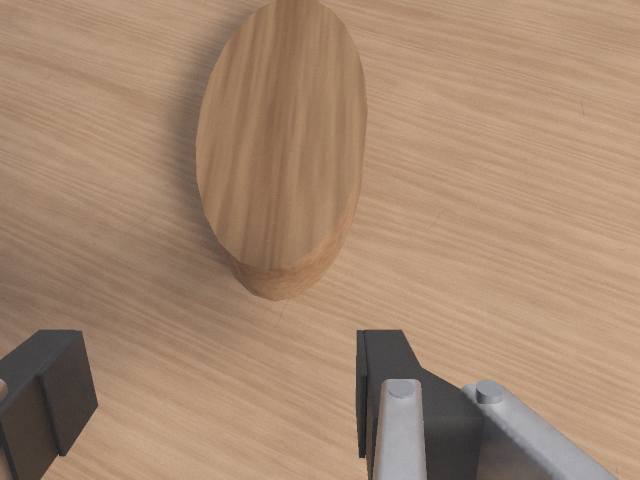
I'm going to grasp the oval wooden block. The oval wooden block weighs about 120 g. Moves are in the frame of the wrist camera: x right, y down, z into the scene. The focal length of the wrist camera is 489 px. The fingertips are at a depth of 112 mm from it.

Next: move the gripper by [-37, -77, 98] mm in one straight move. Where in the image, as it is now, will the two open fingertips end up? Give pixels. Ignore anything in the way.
[112, 129] and [253, 127]

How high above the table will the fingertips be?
13 mm

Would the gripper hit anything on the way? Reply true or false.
true
